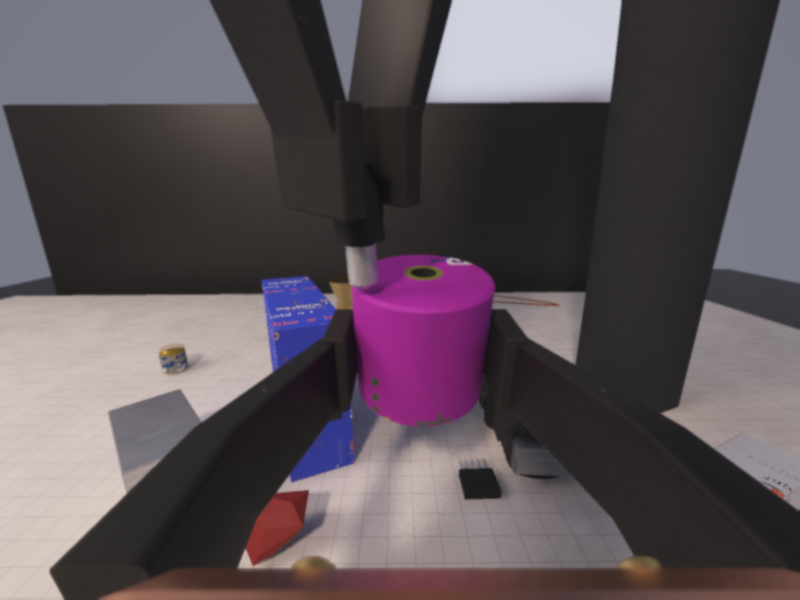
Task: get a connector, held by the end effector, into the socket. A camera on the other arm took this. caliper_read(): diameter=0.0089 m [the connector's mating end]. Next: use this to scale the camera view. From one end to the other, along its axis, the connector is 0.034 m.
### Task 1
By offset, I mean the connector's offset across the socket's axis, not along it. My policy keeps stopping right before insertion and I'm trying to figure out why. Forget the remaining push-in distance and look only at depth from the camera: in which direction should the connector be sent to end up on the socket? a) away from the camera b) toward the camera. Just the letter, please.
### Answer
a
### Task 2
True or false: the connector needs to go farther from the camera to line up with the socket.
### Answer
True
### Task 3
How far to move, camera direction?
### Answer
17.4 mm away from the camera.
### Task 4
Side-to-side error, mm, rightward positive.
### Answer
-19.4 mm
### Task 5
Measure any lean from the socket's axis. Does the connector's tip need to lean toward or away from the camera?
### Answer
It needs to lean away from the camera.
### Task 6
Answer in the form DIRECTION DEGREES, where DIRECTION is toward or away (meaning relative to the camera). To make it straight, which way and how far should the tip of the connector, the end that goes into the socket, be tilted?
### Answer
away 5
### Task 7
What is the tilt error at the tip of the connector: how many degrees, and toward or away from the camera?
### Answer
5° toward the camera
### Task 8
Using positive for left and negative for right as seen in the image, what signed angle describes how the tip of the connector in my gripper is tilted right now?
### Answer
-2°
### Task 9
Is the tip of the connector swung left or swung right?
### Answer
It's swung right.
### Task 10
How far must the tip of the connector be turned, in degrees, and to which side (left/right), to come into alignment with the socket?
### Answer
2 degrees, left
